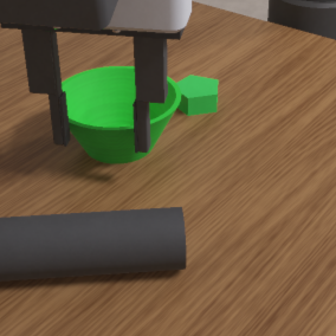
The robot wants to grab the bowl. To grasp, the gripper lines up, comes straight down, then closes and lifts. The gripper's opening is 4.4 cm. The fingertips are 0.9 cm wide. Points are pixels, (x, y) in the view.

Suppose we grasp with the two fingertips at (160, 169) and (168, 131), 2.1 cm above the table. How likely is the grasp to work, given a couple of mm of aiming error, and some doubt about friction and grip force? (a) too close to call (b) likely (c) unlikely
c
